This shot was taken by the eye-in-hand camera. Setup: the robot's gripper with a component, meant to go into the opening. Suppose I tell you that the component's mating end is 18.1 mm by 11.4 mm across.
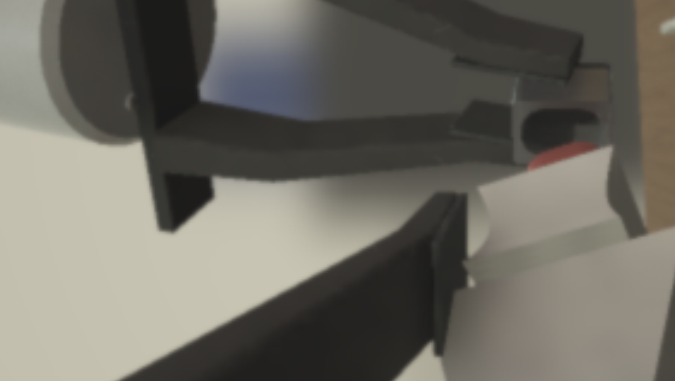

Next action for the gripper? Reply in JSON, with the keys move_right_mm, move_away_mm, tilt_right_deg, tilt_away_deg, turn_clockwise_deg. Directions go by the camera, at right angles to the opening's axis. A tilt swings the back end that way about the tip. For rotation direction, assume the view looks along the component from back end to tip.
{"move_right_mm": -1.5, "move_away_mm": -1.1, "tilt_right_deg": -1, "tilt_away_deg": -2, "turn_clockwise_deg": 20}
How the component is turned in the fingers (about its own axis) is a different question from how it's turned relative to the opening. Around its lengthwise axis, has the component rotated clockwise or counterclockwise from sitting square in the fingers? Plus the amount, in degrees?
Counterclockwise, 20°
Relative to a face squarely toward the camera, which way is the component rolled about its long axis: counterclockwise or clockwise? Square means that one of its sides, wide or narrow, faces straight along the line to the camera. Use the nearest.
Counterclockwise
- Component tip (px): (567, 167)
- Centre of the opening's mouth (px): (562, 133)
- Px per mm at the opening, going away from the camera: 3.8
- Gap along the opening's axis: 13.4 mm
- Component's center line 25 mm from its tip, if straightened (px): (566, 234)
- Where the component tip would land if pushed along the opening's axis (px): (568, 138)
